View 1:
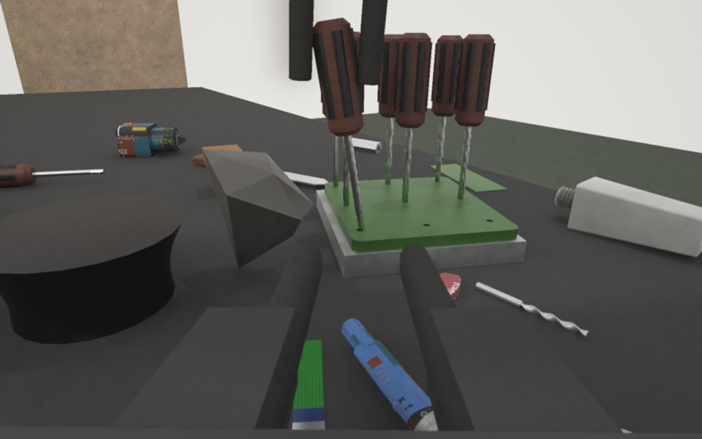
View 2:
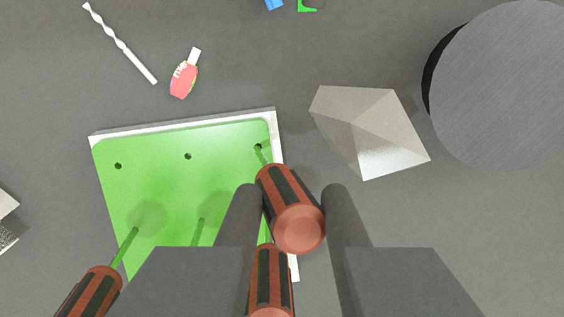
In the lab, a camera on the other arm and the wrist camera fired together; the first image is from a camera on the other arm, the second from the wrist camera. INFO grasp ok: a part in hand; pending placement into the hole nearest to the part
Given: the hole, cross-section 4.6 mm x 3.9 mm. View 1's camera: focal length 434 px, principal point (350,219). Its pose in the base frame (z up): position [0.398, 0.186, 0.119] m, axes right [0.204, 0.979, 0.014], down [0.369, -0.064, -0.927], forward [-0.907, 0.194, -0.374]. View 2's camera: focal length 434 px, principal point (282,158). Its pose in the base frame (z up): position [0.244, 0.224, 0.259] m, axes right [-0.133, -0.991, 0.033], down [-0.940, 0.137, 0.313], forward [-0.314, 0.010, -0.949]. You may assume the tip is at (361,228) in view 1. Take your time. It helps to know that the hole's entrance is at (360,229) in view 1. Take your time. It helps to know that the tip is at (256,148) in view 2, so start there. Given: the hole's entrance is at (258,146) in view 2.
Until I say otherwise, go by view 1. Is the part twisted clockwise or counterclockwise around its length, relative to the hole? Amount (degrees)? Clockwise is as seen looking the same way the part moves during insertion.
Can't tell exactly from this view: somewhere between 25 degrees clockwise and 9 degrees counterclockwise. A closer look or another angle would help.

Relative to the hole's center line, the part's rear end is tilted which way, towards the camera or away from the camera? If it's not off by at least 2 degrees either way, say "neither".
towards

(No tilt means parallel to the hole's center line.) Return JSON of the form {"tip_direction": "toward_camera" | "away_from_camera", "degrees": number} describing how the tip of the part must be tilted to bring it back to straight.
{"tip_direction": "toward_camera", "degrees": 3}

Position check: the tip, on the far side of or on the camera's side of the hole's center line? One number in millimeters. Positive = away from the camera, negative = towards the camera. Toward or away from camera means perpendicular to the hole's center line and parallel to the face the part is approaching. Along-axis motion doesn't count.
1.1

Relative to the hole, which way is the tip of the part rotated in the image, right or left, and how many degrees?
Right, 9 degrees

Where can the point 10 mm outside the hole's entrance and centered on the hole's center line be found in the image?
(360,213)

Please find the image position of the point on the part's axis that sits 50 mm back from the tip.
(348,144)

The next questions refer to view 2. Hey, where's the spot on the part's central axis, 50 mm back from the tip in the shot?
(271,176)

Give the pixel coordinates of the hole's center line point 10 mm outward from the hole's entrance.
(257,151)

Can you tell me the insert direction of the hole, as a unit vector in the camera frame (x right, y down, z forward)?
[-0.03, -0.31, 0.95]

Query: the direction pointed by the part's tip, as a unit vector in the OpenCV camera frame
[-0.19, -0.28, 0.94]

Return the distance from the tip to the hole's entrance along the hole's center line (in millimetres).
0.4 mm

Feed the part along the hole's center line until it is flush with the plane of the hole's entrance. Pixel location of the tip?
(256,148)

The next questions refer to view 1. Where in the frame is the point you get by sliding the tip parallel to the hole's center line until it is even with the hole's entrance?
(361,229)

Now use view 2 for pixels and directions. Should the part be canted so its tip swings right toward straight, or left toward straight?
Right

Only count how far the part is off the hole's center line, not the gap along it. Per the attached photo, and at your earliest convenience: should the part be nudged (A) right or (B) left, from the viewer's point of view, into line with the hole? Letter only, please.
A
